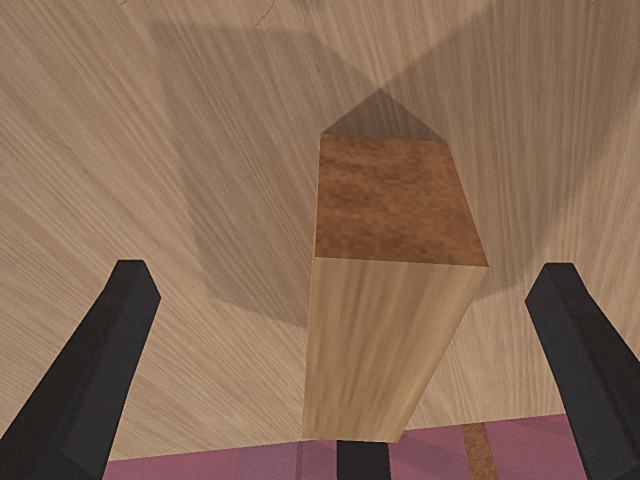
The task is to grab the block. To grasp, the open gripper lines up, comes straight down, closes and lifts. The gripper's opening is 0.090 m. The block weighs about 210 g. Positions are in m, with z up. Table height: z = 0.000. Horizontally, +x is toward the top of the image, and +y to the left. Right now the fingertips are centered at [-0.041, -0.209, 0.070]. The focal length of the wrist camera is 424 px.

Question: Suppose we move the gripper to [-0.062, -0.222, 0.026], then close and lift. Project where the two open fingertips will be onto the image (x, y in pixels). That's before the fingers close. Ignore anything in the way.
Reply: [247, 220] and [507, 221]

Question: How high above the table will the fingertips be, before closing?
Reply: 0.026 m

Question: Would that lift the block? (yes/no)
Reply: yes
